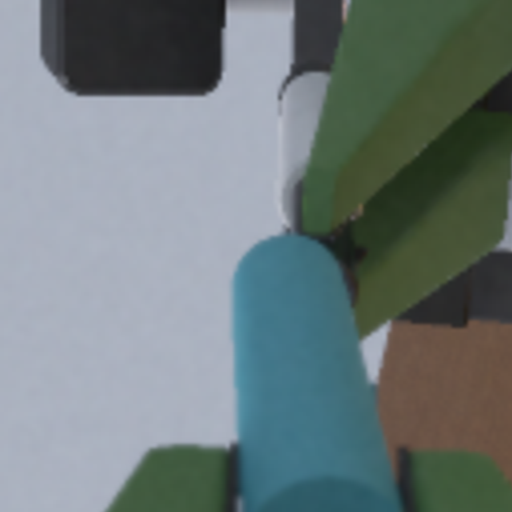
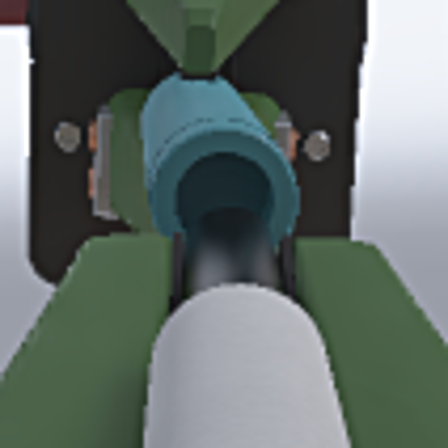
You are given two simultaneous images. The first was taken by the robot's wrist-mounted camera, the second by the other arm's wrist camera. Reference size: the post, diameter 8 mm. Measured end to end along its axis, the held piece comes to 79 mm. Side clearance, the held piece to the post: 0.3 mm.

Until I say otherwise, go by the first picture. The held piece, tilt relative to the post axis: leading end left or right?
left
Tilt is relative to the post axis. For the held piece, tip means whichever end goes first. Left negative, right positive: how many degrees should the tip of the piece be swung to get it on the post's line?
2°
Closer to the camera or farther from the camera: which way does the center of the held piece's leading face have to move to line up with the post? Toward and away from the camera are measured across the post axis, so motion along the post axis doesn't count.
farther
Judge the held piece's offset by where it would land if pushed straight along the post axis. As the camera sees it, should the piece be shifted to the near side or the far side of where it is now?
the far side
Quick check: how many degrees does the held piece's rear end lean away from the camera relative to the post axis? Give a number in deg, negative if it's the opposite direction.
-2
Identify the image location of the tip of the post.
(324, 293)
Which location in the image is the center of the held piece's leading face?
(287, 288)
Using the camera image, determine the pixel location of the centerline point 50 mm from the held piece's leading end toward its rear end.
(308, 431)
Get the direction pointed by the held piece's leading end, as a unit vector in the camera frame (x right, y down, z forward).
[-0.03, -0.43, 0.90]
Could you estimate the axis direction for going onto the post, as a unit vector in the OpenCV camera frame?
[0.01, -0.46, 0.89]
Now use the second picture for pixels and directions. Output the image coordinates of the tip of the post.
(229, 251)
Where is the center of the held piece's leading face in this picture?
(224, 201)
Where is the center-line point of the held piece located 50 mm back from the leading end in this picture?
(203, 146)
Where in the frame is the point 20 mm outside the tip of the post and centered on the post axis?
(226, 212)
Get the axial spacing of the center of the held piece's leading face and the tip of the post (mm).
0.5 mm
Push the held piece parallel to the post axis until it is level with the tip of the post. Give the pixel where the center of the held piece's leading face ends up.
(224, 202)
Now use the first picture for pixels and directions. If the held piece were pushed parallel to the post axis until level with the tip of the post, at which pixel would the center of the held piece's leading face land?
(287, 287)
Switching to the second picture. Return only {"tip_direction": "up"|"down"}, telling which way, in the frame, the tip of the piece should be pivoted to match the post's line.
{"tip_direction": "down"}
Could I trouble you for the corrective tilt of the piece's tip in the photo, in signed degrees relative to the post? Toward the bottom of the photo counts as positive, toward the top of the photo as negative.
+2°
